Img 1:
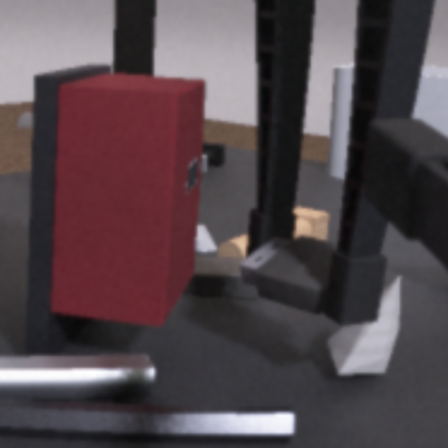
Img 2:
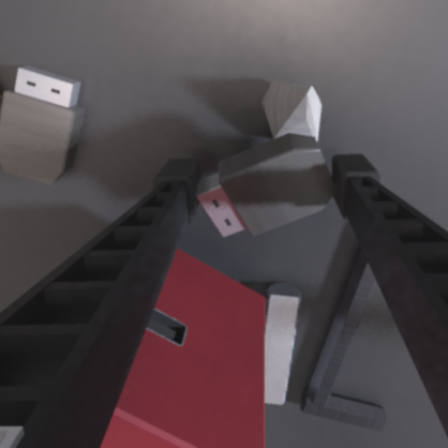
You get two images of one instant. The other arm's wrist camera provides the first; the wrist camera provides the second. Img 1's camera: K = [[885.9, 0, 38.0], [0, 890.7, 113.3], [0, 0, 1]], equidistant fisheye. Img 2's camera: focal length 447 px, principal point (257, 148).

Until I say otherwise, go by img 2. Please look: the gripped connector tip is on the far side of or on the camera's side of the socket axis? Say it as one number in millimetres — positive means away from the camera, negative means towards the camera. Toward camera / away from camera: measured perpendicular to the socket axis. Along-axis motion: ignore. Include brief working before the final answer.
Img 2: leading end at (209, 210), socket at (151, 318)
Img 1: leading end at (259, 259), socket at (192, 174)
Let g be the gap along the axis, d the offset away from img 2's camera, and s the offset to the right in img 2
s ≈ -2.7 mm
In img 2 it looks 31.9 mm out along the axis: 0.79 g + 0.61 d + 0.01 s = 31.9
In img 1 it looks 23.5 mm across the axis (down is positive): 1.0 d + 0.06 s = 23.5
Solving: g = 22.1 mm, d = 23.7 mm
Answer: +23.7

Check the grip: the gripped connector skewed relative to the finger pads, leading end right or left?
left

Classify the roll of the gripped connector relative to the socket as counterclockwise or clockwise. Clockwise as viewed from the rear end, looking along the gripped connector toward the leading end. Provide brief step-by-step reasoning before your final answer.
Across its leading end, its midline runs from (195, 188) to (222, 230)
Matched to the socket, that would run from (196, 183) to (222, 235)
So it's rolled about 19° counterclockwise
Answer: counterclockwise

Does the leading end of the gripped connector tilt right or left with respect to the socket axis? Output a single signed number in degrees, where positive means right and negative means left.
-35
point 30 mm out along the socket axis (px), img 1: (291, 183)
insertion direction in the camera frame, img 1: [-0.94, -0.07, 0.33]
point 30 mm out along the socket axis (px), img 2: (213, 223)
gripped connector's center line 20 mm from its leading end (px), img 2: (274, 184)
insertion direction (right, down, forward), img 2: [-0.53, 0.82, 0.23]
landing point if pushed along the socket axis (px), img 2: (172, 268)
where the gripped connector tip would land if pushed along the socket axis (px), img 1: (187, 252)

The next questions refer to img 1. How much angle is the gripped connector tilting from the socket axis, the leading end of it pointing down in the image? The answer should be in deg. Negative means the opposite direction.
-6

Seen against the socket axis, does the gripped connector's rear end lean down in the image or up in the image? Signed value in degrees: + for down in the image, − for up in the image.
+6

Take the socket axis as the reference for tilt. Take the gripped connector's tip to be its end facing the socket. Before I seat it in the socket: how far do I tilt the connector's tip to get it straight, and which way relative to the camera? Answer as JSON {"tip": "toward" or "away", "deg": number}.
{"tip": "toward", "deg": 34}

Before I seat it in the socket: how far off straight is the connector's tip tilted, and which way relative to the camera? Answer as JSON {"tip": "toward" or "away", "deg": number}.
{"tip": "away", "deg": 34}

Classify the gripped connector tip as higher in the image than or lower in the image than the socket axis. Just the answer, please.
lower

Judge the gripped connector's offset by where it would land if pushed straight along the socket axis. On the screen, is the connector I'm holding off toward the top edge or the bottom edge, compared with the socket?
bottom
